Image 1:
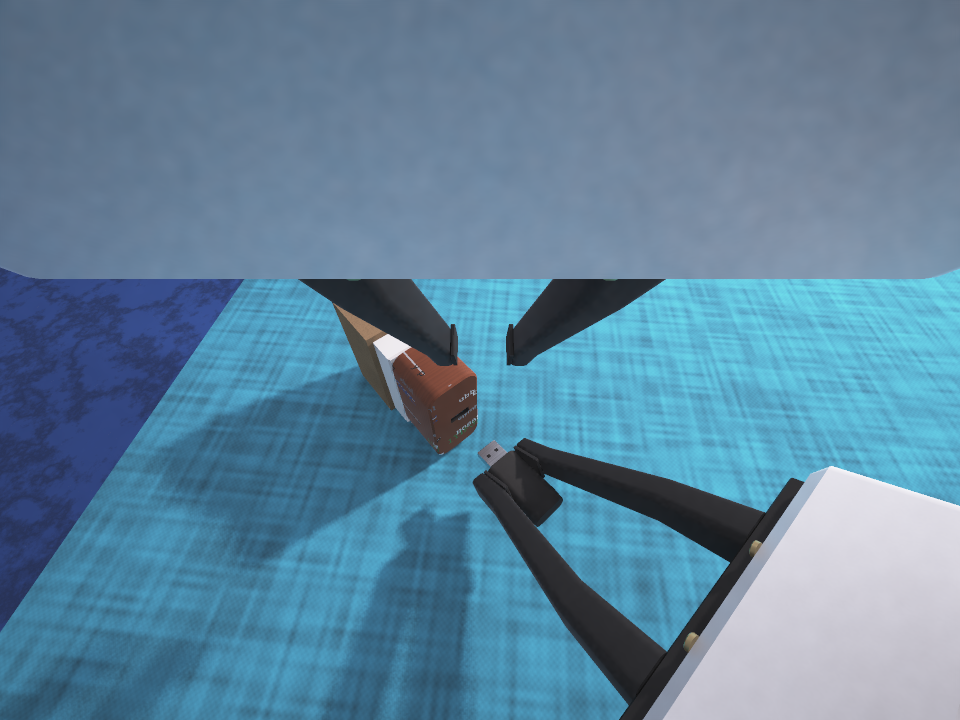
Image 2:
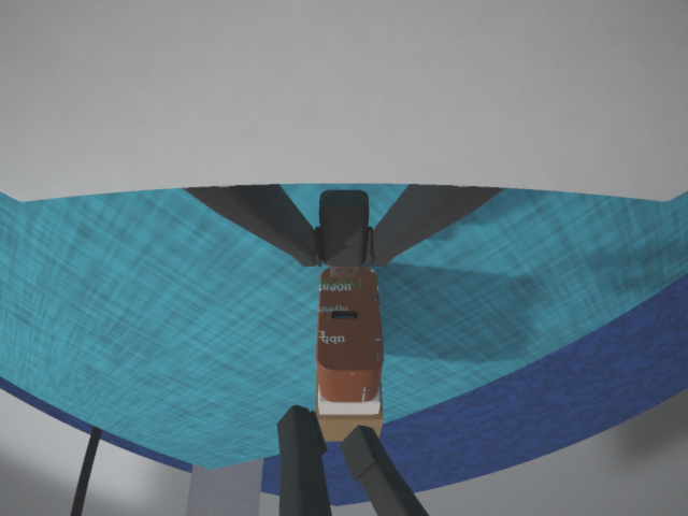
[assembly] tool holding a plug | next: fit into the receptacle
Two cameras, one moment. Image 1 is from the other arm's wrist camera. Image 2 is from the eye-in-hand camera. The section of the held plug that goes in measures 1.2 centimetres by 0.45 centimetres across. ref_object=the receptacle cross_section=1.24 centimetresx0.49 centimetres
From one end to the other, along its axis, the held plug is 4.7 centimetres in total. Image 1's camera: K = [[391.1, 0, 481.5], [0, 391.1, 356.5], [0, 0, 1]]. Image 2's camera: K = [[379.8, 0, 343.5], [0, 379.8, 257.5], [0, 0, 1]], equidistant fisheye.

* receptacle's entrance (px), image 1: (460, 414)
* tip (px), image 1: (485, 448)
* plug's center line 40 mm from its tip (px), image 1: (539, 501)
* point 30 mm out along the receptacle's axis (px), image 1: (496, 454)
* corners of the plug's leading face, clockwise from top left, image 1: (477, 452), (494, 439), (494, 443), (477, 456)
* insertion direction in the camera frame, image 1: [-0.65, -0.61, 0.46]
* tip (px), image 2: (343, 273)
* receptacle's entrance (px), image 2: (344, 314)
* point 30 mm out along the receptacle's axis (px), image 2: (344, 272)
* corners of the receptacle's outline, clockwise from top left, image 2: (331, 310), (357, 310), (357, 318), (331, 318)
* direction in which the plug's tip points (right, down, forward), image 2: [0.00, 0.62, 0.79]
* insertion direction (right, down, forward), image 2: [0.00, 0.72, 0.70]
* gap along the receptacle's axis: 21.7 mm
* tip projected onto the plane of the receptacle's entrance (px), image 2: (343, 303)
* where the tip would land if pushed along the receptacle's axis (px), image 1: (460, 420)
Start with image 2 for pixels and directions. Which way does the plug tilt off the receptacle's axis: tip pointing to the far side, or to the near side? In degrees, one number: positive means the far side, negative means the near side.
+8
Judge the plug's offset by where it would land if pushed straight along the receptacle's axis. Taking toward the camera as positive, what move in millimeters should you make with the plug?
7.1 mm
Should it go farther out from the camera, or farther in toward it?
Farther in toward the camera, 7.1 mm.
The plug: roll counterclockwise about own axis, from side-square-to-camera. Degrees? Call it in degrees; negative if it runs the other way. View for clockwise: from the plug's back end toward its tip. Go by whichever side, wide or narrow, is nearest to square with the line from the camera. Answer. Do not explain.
0
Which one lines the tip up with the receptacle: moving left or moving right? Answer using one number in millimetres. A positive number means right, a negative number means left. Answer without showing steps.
+0.3
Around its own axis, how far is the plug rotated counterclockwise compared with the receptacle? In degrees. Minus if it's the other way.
0
